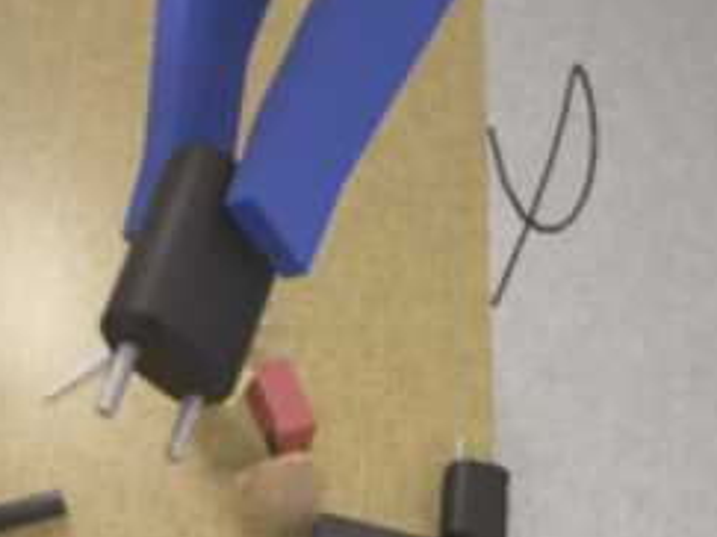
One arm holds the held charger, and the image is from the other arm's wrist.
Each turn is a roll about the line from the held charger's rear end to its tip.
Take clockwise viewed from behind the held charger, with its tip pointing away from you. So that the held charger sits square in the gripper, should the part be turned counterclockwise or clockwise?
counterclockwise

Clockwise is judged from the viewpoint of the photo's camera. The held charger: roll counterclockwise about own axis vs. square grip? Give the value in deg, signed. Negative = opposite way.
13
